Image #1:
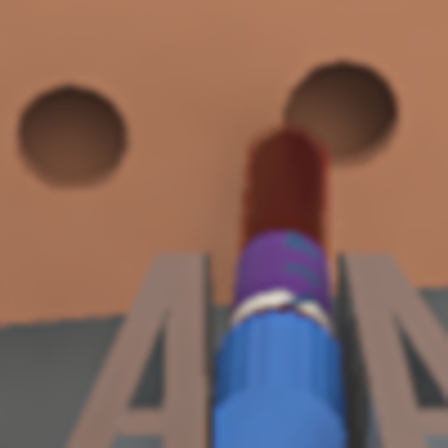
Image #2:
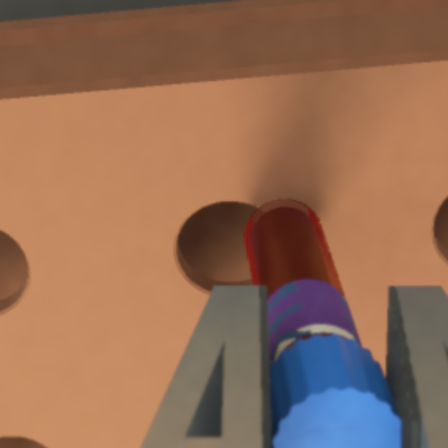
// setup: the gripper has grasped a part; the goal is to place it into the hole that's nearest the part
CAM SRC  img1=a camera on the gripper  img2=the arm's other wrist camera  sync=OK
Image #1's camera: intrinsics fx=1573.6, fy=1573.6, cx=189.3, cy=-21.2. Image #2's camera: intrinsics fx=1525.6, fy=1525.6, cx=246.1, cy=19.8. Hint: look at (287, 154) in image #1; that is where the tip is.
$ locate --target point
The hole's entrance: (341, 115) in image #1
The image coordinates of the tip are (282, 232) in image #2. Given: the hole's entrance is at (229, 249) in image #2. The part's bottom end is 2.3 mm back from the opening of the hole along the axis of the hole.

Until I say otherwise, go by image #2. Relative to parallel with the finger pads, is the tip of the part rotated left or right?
left
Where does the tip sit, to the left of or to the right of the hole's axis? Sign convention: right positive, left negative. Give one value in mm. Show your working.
Tip at (282, 232), hole at (229, 249)
Gap along the axis ≈ 2.3 mm
Pushed straight in, it lands at (282, 222)
Its miss has a component of 52.5 px right
Scale that way ≈ 8.74 px/mm
Offset = 52.5 / 8.74 = 6.0 mm
Final answer: 6.0
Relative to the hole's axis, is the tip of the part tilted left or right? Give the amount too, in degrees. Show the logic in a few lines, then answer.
Tip at (282, 232)
30 mm back along its center line: (314, 355)
If it were straight, that would be at (289, 392)
The difference has a component of 25.2 px right
At about 10.64 px/mm, that's 25.2 / 10.64 = 2.4 mm
Its tail end leans asin(2.4 / 30) = 5° that way, so its tip points left
Final answer: 5° left
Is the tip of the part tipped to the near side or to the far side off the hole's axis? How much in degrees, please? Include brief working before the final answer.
Tip at (282, 232)
30 mm back along its center line: (314, 355)
If it were straight, that would be at (289, 392)
The difference has a component of 34.9 px to the near side
At about 8.95 px/mm, that's 34.9 / 8.95 = 3.9 mm
Its tail end leans asin(3.9 / 30) = 7° that way, so its tip points to the far side
Final answer: 7° to the far side
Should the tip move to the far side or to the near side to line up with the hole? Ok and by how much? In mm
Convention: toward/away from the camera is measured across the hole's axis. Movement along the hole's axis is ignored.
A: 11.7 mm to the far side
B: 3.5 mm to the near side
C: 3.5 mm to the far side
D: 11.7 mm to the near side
C
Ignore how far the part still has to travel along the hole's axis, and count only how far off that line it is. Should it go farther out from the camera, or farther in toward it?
Farther out from the camera, 3.5 mm.
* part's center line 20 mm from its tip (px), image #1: (283, 256)
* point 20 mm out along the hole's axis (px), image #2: (227, 349)
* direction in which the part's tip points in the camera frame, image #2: [-0.08, -0.25, 0.97]
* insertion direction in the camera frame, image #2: [0.00, -0.37, 0.93]
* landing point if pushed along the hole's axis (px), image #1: (286, 146)
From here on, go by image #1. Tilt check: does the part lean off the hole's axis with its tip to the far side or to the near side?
near side
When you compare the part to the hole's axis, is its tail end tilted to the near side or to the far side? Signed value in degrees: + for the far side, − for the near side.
6
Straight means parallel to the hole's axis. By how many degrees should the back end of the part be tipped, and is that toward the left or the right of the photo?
6°, toward the right.
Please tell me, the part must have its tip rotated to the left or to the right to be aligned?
To the left.
